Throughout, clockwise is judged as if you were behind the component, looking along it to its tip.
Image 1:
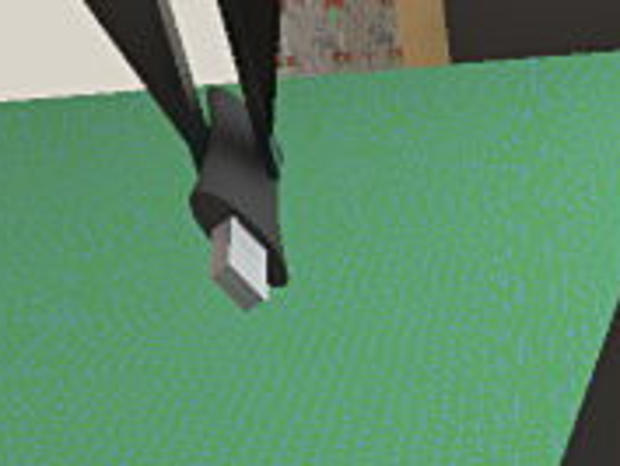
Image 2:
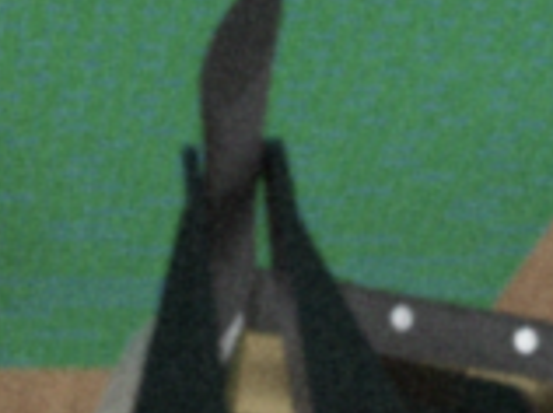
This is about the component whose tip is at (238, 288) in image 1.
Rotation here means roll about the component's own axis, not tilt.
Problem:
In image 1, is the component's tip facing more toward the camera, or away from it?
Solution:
toward
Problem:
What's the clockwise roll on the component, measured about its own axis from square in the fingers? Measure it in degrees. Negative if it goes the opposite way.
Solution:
25
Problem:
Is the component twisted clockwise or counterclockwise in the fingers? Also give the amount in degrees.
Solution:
25° clockwise
